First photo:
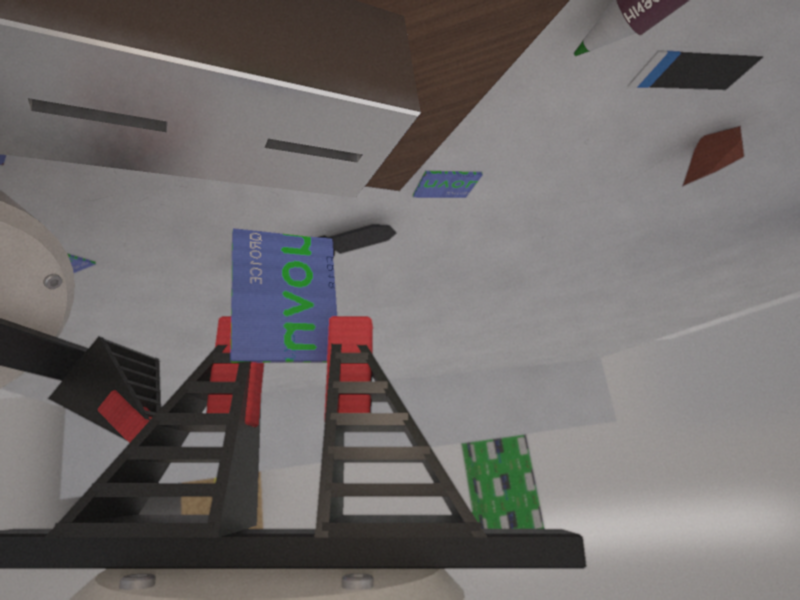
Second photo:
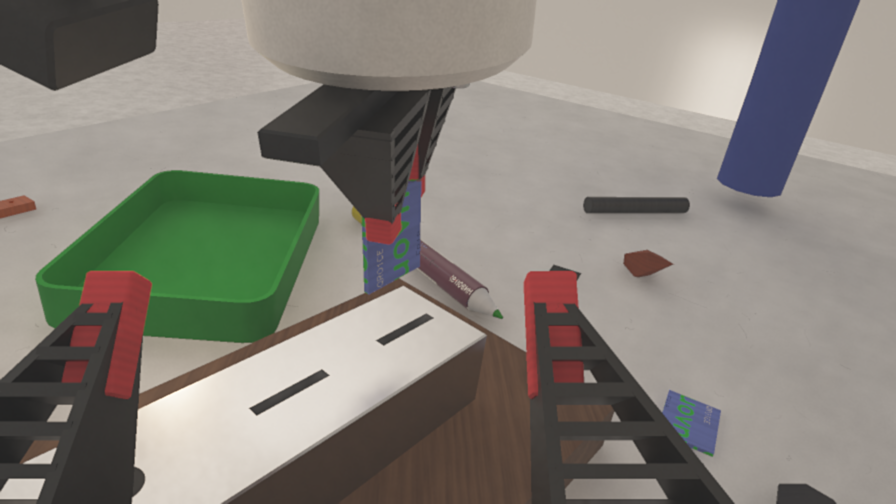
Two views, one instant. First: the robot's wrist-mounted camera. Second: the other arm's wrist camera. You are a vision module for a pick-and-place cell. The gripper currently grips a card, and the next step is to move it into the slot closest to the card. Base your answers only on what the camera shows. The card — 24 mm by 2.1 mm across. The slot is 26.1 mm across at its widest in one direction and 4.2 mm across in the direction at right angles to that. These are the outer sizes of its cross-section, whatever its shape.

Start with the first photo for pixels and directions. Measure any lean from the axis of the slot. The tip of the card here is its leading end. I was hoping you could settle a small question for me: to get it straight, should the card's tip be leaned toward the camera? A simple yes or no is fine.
Yes
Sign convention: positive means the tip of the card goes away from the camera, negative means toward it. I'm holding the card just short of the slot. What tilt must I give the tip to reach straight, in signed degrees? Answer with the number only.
-4
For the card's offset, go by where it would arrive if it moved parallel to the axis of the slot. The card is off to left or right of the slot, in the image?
Left
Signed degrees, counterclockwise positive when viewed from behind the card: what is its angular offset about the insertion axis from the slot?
+2
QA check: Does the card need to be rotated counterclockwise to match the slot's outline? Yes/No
No
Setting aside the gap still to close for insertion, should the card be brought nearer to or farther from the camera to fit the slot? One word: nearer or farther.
farther
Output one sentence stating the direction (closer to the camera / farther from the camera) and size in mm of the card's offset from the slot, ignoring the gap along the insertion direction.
The card is 2.2 mm closer to the camera.
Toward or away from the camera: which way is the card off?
Toward the camera
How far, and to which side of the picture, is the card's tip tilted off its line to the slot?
2° to the right
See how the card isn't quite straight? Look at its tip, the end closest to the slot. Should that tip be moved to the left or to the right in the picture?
Left
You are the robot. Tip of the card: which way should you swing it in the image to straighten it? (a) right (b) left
b
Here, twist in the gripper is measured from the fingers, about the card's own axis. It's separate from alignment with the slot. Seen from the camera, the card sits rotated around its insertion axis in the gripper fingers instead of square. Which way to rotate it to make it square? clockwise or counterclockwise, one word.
counterclockwise
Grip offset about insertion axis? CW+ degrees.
+24°
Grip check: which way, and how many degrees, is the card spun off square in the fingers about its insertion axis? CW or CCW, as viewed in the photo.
CW 24°
